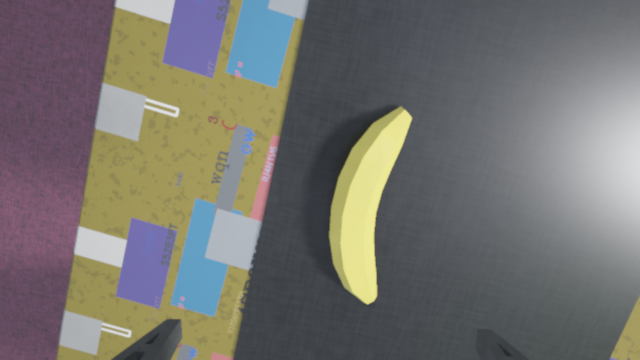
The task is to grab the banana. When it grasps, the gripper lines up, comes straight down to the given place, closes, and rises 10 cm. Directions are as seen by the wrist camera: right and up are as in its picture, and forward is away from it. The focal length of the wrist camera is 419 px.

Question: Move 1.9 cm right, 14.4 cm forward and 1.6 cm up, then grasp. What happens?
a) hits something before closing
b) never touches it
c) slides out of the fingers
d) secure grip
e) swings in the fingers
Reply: d

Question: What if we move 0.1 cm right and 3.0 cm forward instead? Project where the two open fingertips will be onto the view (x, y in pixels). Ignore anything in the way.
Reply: [211, 298] and [445, 305]

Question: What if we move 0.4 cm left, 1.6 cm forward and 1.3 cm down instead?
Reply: [187, 350] and [444, 359]

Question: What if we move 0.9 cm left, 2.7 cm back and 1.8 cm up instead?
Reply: [97, 286] and [480, 298]

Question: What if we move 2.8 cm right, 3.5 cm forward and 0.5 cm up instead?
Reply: [291, 280] and [518, 286]
